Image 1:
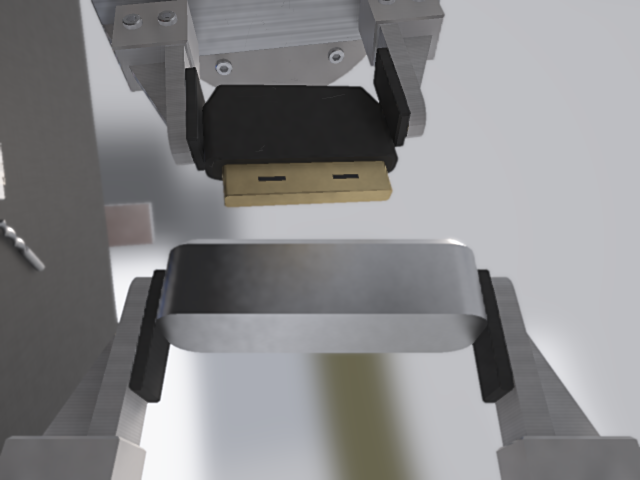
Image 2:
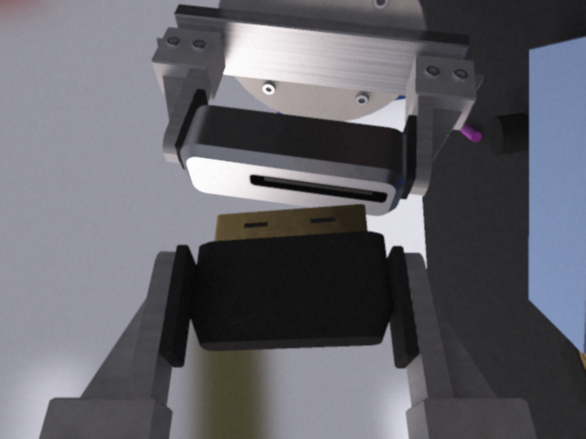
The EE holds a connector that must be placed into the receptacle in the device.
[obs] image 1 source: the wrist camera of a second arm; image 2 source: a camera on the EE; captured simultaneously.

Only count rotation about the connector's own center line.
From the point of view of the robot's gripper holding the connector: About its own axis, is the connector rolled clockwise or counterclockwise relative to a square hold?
Counterclockwise
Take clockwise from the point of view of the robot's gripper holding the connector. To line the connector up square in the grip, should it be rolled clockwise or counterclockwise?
Clockwise
